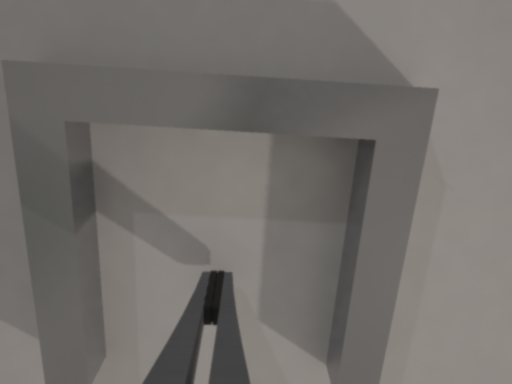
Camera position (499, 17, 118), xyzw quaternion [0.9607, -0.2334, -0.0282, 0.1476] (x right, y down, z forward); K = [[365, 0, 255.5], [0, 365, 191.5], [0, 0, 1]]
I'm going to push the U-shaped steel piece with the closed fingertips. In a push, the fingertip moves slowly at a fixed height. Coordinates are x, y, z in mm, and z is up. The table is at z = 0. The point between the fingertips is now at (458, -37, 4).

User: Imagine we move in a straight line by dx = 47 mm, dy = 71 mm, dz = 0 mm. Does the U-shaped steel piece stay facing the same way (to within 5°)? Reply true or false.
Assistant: true

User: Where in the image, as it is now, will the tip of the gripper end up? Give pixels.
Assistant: (241, 13)

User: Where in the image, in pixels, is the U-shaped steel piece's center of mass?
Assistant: (221, 207)

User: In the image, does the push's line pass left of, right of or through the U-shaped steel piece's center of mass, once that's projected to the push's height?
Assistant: Through it

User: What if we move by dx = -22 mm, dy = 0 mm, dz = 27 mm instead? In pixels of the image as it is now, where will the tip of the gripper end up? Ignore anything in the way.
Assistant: (143, 359)
